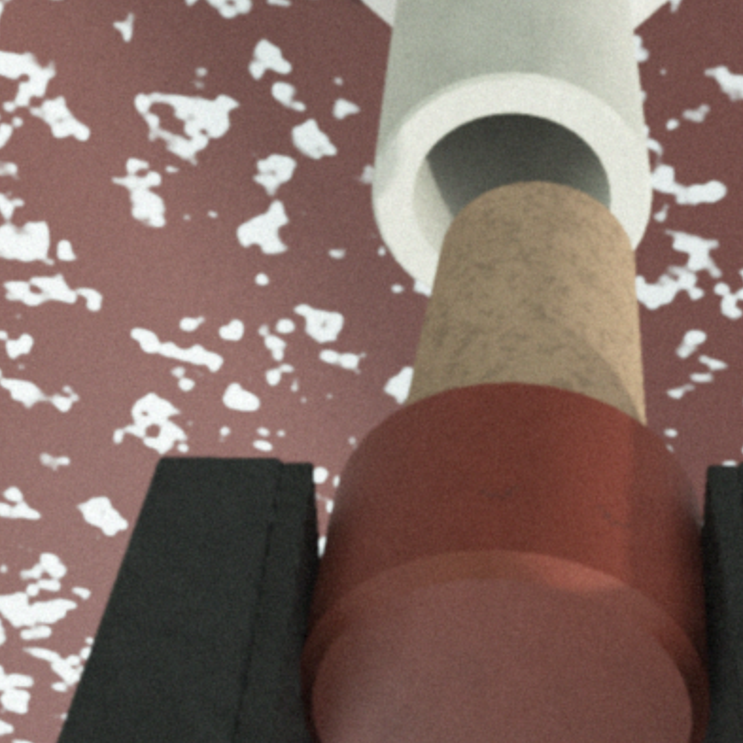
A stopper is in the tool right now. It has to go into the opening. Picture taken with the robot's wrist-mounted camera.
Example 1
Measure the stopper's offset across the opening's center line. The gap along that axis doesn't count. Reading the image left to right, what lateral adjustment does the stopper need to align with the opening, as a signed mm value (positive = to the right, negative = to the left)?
-2 mm

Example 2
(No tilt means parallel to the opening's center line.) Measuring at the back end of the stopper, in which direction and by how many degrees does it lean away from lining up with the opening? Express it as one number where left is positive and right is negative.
+3°

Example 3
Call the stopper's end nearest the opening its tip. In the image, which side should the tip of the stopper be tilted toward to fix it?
Left

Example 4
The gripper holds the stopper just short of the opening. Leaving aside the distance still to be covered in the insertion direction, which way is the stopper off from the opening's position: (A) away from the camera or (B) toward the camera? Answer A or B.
B

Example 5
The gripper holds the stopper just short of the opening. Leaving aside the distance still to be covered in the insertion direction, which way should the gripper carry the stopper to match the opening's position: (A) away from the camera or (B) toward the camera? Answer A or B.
A

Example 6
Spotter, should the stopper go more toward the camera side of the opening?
No
